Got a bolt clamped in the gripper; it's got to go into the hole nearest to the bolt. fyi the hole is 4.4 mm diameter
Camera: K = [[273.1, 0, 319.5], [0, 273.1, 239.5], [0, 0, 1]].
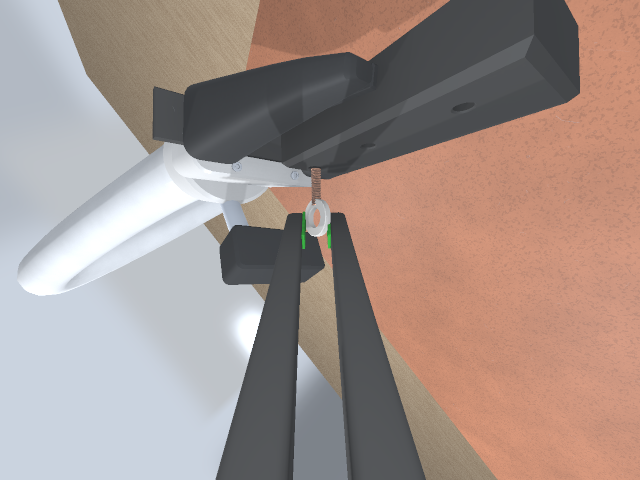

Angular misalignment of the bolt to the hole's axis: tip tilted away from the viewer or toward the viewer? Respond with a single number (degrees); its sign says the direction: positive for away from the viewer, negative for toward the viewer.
0

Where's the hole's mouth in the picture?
(314, 168)

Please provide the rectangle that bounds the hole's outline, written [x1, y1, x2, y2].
[308, 166, 320, 169]

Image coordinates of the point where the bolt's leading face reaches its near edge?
(315, 167)

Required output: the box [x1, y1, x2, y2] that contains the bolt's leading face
[310, 167, 320, 170]

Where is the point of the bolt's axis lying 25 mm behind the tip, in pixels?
(316, 232)

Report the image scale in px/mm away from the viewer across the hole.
0.7

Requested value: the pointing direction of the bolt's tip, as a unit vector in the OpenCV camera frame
[-0.02, -1.00, 0.01]

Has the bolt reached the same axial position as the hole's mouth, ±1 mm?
yes

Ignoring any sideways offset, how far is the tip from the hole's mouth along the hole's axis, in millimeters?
0 mm

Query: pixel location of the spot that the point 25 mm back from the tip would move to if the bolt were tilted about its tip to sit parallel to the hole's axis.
(316, 232)

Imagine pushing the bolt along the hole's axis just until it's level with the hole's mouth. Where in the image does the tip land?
(315, 168)
